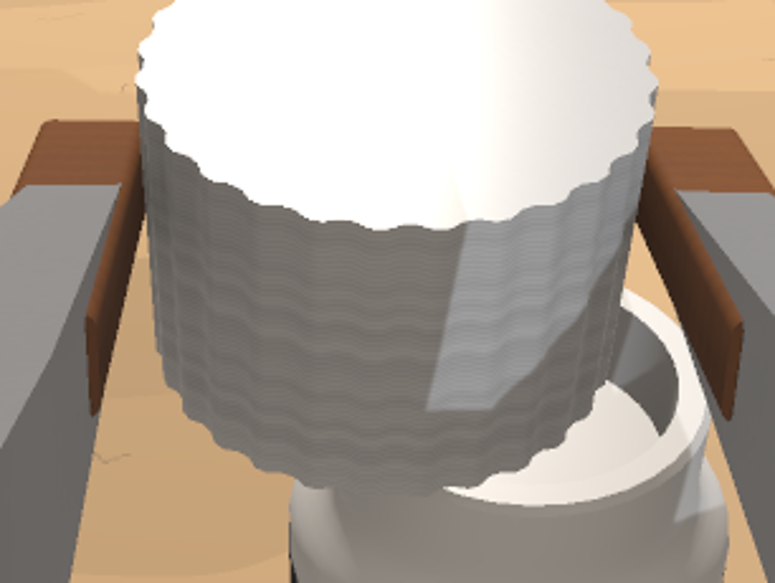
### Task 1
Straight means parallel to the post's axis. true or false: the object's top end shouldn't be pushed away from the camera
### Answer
false

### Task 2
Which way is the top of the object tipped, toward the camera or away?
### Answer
toward

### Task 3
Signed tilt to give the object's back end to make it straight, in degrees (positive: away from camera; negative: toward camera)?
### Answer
+3°

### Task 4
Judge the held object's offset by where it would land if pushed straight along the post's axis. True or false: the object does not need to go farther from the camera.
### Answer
True

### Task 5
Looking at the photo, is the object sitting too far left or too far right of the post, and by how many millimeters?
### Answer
Too far left, 12.2 mm
